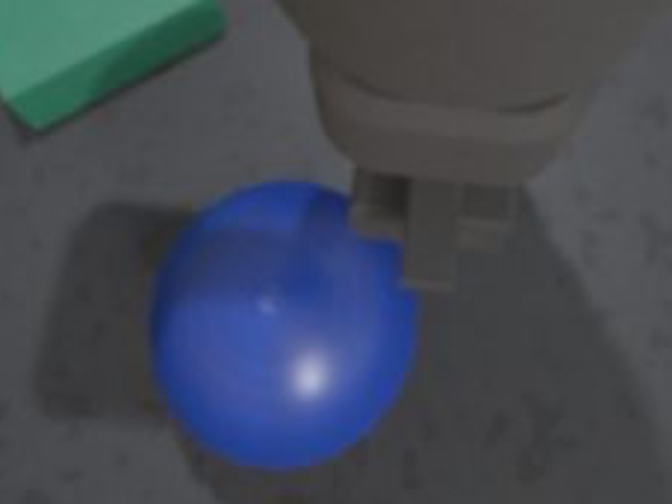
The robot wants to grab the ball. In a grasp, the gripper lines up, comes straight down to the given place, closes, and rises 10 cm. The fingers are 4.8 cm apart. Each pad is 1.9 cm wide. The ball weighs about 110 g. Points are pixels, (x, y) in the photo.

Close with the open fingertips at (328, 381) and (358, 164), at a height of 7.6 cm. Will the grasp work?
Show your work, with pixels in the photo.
Way in: clear.
Between the pads: nothing. They close 0.7 cm short of it.
Answer: No
